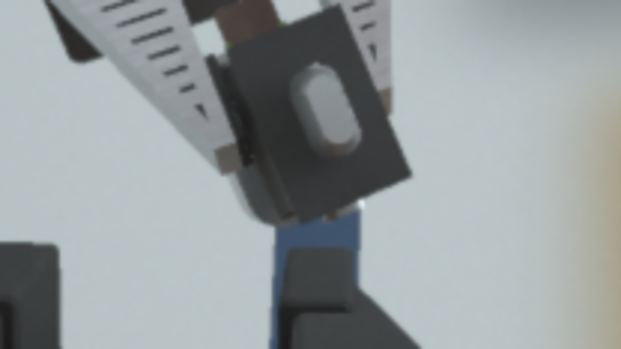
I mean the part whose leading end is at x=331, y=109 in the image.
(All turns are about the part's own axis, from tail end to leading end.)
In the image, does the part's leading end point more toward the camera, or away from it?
Toward
